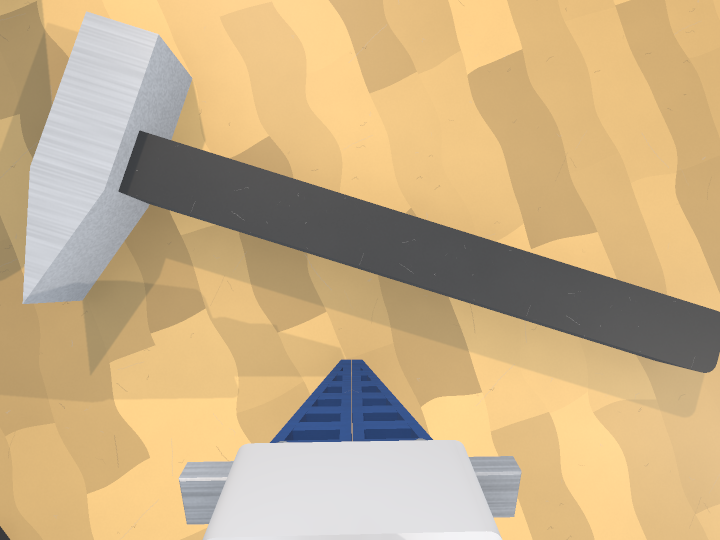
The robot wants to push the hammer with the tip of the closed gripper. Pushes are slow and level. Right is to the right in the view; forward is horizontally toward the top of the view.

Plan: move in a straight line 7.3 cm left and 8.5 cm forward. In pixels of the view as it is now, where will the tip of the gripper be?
(179, 171)

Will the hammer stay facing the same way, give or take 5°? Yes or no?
No
